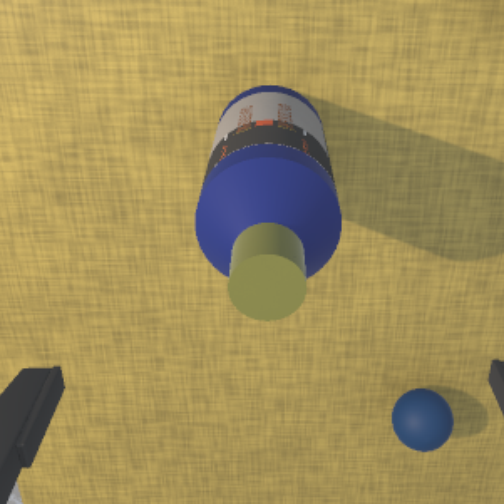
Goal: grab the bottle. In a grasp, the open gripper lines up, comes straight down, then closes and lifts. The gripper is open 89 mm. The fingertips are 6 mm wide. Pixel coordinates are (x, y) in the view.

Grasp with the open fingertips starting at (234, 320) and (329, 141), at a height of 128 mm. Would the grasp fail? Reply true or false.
false
